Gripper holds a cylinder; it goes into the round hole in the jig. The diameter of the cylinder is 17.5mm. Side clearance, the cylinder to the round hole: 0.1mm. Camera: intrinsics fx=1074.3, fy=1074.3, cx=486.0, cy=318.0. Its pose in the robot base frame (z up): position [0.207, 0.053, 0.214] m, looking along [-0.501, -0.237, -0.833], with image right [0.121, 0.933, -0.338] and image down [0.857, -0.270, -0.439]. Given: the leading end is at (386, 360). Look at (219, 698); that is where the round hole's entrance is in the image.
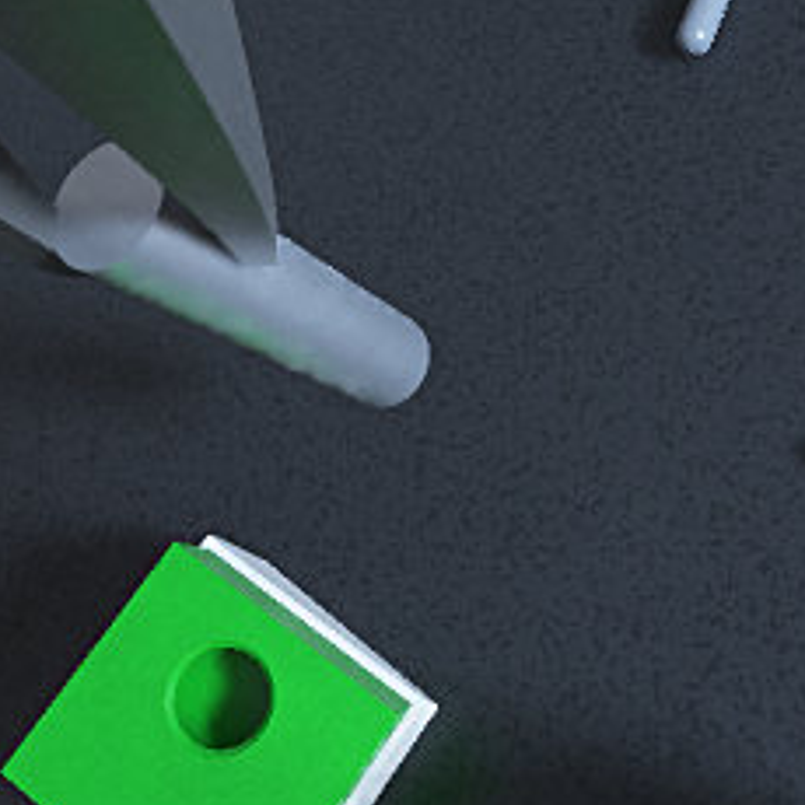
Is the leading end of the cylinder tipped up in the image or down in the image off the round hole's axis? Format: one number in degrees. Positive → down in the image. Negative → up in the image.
4
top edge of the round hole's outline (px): (223, 647)
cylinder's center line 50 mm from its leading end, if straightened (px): (336, 280)
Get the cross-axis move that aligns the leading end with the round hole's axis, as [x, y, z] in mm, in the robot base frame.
[53.1, -40.7, -3.4]
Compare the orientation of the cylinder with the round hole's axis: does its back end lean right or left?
left
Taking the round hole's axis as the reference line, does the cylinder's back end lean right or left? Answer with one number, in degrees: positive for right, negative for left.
-20
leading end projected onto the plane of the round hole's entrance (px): (394, 373)
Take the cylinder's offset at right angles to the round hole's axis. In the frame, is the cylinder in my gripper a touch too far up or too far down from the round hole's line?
up
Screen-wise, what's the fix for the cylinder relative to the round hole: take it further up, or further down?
Take it further down on the screen.
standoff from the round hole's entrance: 1.15 cm
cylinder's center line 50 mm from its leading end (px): (220, 268)
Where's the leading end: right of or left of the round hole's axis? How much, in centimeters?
right, 3.05 cm
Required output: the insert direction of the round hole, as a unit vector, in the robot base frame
[-0.25, -0.25, -0.93]
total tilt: 21 degrees
